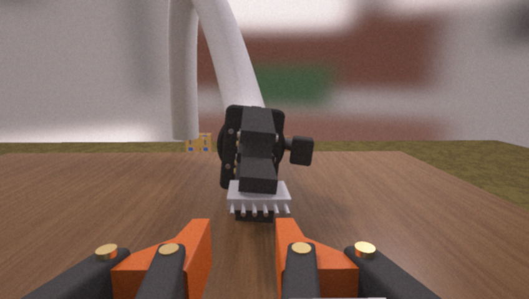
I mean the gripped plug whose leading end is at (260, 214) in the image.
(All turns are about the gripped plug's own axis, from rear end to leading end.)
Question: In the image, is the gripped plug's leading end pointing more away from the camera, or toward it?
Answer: Toward

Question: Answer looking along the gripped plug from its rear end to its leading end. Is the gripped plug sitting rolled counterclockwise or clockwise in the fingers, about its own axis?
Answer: Clockwise
